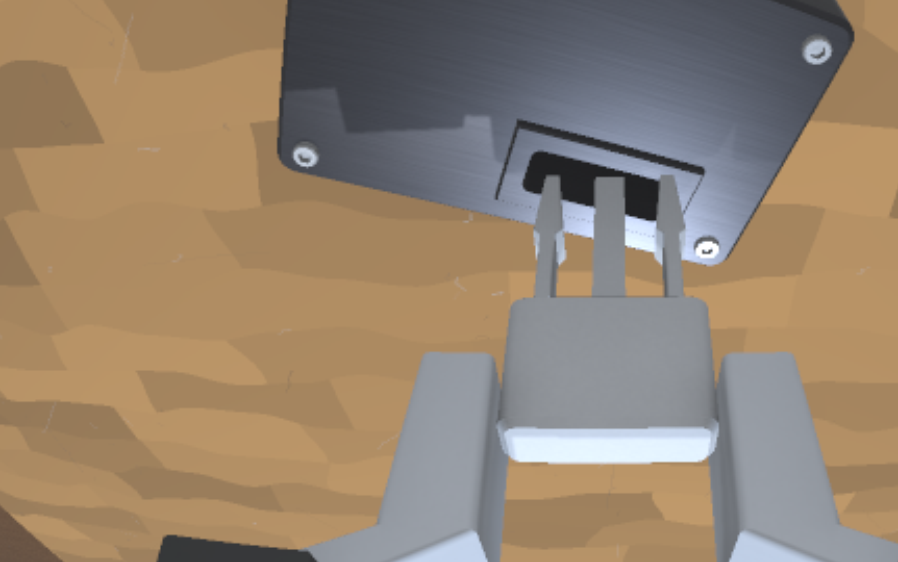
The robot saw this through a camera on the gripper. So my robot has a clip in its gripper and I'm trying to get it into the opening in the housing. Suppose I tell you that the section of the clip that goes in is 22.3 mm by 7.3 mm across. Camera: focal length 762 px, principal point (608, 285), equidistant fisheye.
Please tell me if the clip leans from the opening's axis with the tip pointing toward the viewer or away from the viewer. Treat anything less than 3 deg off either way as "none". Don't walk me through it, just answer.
none
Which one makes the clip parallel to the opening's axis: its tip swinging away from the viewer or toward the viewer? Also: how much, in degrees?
Away, 2 deg
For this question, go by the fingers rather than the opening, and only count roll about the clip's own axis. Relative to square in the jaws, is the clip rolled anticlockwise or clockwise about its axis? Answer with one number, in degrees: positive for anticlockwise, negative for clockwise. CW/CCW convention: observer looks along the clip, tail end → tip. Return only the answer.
1
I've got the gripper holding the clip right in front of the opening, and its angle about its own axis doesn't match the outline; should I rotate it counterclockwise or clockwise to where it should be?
Rotate it 19° clockwise.
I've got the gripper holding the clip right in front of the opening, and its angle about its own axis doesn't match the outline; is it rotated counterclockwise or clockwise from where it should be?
It's rotated 19° counterclockwise from where it should be.
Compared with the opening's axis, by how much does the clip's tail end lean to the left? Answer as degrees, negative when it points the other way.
1
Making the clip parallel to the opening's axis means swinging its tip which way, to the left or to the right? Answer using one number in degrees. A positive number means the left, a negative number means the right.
1
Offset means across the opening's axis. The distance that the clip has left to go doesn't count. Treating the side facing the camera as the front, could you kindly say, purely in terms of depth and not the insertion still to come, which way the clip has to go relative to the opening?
Toward the front
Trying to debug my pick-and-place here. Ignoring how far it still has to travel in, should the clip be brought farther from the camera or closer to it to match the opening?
Closer
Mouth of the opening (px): (598, 187)
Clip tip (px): (610, 192)
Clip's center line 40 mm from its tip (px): (608, 406)
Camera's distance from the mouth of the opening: 12.1 cm
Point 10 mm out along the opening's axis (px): (598, 229)
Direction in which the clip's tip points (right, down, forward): [0.01, -0.74, 0.67]
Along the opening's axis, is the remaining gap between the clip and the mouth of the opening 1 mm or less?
Yes
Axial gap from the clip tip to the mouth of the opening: 0.4 mm
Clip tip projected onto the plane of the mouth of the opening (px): (610, 190)
